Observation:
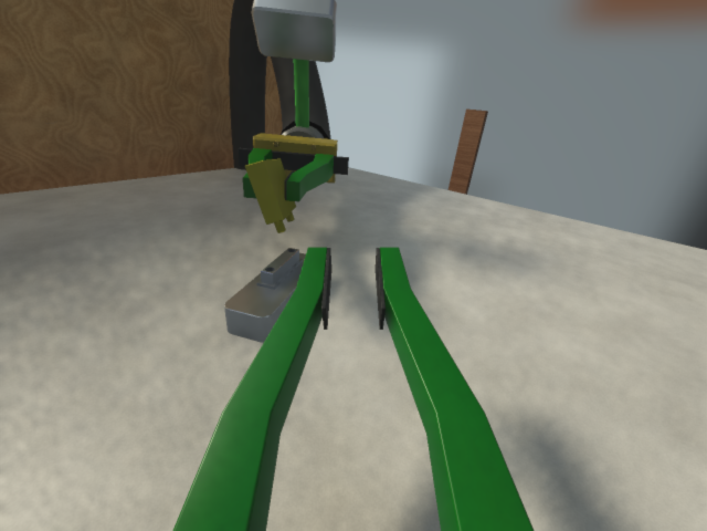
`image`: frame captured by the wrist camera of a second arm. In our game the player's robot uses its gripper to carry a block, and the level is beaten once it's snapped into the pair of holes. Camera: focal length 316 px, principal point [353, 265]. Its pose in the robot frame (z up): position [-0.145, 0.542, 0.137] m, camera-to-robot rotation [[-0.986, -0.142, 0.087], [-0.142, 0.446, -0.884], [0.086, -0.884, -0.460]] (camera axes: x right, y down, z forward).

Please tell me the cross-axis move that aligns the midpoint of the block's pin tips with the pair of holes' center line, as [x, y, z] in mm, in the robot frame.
[4.6, -1.0, 0.0]
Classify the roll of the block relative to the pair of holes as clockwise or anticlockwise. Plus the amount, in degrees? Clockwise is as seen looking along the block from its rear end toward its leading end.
17 deg anticlockwise
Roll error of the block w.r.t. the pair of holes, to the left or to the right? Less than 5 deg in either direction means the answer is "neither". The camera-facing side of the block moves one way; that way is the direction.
right
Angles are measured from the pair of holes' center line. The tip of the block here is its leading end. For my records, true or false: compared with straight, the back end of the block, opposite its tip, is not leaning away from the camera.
False
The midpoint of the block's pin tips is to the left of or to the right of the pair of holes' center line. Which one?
right
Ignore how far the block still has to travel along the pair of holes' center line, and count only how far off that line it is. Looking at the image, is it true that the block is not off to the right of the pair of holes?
No
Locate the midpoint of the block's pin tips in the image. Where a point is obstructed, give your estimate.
[286, 226]
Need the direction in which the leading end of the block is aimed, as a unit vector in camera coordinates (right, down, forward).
[0.26, 0.91, 0.33]
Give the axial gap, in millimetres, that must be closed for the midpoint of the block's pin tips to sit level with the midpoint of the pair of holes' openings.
26.5 mm
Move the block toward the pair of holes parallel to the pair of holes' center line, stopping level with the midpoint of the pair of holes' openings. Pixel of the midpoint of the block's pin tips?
[287, 260]
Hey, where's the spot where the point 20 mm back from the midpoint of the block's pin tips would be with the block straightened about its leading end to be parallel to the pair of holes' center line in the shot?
[286, 197]
